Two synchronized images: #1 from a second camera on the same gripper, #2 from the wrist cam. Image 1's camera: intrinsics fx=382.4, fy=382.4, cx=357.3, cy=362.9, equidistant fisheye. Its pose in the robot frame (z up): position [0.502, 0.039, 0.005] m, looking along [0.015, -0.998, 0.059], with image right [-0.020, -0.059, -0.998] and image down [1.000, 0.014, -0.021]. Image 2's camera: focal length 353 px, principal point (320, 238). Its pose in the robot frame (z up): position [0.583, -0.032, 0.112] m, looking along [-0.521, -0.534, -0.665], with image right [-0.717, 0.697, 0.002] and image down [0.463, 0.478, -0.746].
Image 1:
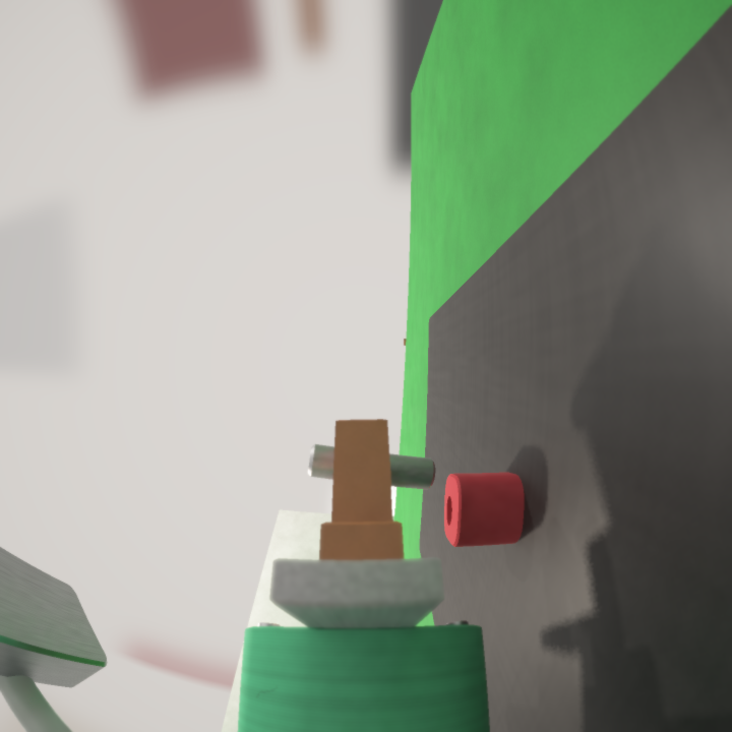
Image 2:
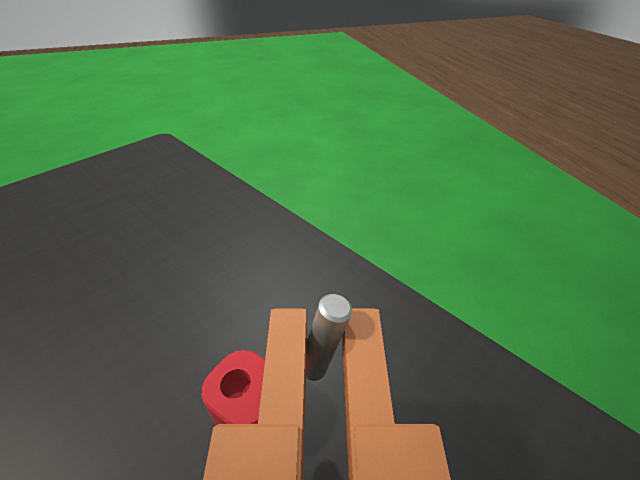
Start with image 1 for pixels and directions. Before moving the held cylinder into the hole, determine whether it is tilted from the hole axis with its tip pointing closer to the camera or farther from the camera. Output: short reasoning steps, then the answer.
If it were straight, the held cylinder would be seen about 82° from end-on
It's seen about 72° from end-on
Its tail end leans 82 - 72 = 10° closer to the camera, so its tip points farther from the camera
Final answer: farther
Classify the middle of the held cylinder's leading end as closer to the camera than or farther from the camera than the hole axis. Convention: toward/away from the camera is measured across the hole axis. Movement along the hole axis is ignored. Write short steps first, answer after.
Image 1: tip at (431, 474), hole at (449, 510)
Image 2: tip at (312, 368), hole at (235, 383)
Let g be the gap along the axis, d the offset away from image 1's camera, and s the offset downward in image 1
s ≈ -13.4 mm
In image 1 it looks 5.9 mm out along the axis: 0.98 g + 0.19 d + 0.01 s = 5.9
In image 2 it looks 27.4 mm across the axis (right is positive): -0.61 d - 0.79 s = 27.4
Solving: g = 11.5 mm, d = -27.6 mm
Final answer: closer
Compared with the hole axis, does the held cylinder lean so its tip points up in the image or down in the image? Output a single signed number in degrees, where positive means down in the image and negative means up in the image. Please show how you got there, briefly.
Tip at (431, 474)
30 mm back along its center line: (339, 464)
If it were straight, that would be at (339, 471)
The difference has a component of 6.9 px up in the image
At about 3.09 px/mm, that's 6.9 / 3.09 = 2.2 mm
Its tail end leans asin(2.2 / 30) = 4° that way, so its tip points down in the image
Final answer: 4
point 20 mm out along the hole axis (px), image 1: (398, 510)
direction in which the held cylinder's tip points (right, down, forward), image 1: [0.98, 0.15, 0.09]
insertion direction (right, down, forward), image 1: [1.00, 0.02, -0.06]
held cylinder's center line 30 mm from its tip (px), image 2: (329, 323)
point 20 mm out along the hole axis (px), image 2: (226, 356)
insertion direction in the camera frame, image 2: [0.00, 0.75, 0.67]
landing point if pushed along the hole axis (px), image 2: (312, 382)
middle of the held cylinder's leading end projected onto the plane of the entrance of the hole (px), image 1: (465, 473)
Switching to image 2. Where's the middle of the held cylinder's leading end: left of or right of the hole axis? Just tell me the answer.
right
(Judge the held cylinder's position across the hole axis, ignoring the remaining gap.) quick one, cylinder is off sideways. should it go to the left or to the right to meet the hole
to the left
